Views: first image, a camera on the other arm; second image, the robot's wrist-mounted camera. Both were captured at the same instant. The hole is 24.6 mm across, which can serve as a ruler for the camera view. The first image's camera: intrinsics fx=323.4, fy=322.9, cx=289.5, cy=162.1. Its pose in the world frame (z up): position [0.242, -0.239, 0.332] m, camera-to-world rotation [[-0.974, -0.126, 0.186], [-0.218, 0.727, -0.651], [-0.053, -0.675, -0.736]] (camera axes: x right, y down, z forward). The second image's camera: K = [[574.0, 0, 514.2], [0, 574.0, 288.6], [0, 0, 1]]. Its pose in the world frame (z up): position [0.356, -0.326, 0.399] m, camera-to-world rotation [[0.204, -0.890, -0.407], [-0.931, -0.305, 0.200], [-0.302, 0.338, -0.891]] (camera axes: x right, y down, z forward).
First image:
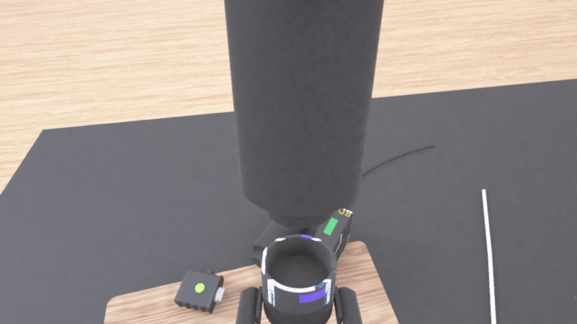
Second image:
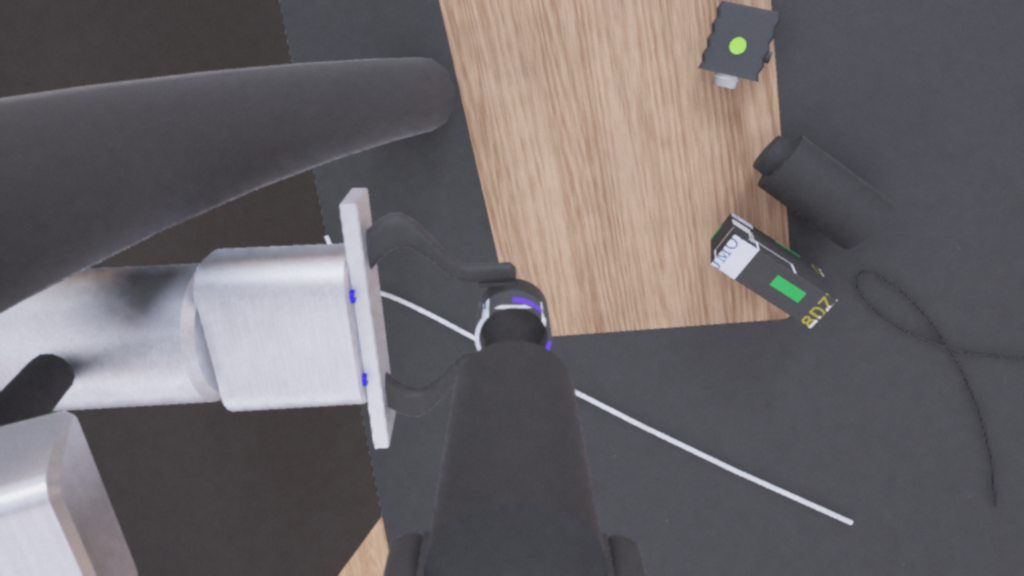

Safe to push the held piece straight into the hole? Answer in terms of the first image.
Yes. It's lined up and straight, so slide it straight in.
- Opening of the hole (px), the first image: [298, 260]
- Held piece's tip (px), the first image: [299, 205]
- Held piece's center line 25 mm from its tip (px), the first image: [301, 135]
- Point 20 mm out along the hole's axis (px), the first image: [299, 216]
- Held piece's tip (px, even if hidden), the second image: [513, 375]
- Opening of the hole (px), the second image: [513, 338]
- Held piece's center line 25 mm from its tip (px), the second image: [514, 423]
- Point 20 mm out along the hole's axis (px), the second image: [513, 368]
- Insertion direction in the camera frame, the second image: [-0.01, -0.40, 0.92]
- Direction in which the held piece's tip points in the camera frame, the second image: [-0.01, -0.40, 0.92]
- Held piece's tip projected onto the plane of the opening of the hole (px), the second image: [513, 338]
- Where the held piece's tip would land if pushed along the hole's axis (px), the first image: [298, 260]

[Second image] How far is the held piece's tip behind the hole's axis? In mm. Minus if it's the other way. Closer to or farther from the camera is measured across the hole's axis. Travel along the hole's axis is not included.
0.0
